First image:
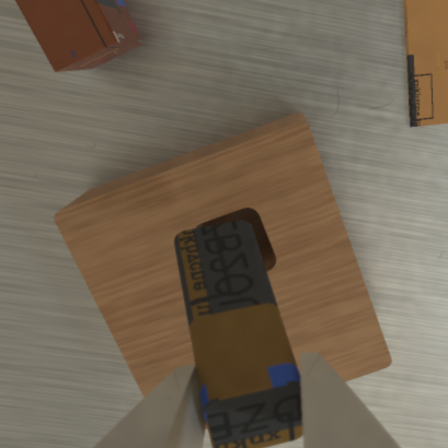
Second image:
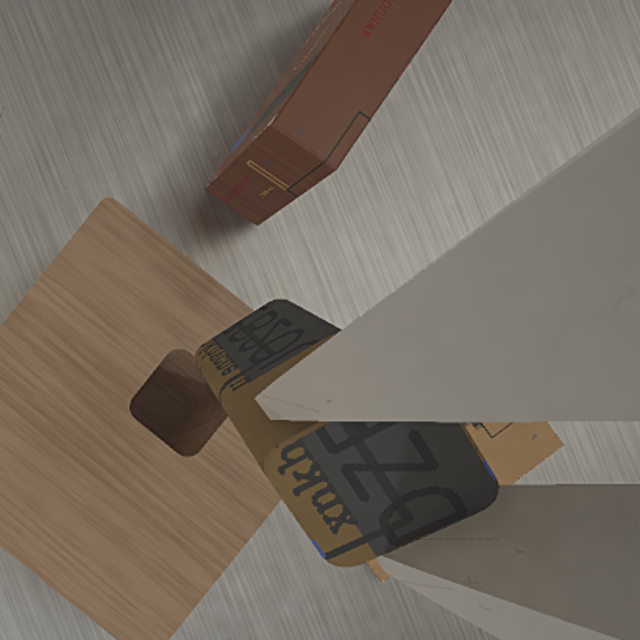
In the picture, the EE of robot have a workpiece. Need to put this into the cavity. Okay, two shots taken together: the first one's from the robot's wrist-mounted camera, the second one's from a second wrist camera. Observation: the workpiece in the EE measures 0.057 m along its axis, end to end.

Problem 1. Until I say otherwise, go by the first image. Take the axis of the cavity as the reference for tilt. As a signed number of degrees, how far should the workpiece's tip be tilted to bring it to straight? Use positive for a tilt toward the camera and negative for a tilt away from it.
-19°
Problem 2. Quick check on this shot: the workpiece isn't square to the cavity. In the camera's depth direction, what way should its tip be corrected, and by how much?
Away from the camera, 19°
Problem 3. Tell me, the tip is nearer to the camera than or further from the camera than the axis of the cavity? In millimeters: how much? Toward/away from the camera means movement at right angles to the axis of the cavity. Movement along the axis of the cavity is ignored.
Nearer, 6 mm
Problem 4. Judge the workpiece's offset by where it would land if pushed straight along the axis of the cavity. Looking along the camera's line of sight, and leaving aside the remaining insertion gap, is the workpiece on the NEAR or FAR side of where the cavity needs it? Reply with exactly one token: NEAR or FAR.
NEAR
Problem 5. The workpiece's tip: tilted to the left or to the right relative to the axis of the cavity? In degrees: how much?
Left, 19°
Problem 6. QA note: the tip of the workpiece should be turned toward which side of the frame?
Right
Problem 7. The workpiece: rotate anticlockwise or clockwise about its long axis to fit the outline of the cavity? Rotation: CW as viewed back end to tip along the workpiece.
Anticlockwise
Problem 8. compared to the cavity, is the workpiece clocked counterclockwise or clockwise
clockwise
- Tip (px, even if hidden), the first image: [217, 254]
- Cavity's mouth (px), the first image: [235, 247]
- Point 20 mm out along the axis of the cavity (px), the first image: [230, 266]
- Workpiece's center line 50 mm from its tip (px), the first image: [251, 395]
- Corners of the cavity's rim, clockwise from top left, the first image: [189, 227], [254, 204], [279, 266], [216, 289]
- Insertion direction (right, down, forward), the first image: [-0.06, -0.32, 0.95]
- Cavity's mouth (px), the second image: [183, 402]
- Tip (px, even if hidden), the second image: [261, 363]
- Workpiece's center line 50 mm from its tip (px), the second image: [356, 457]
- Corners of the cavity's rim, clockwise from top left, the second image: [177, 342], [244, 396], [190, 463], [123, 409]
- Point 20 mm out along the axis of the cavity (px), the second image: [219, 395]
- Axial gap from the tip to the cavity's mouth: 30 mm
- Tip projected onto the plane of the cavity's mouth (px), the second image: [200, 380]
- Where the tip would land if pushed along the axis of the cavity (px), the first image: [225, 227]
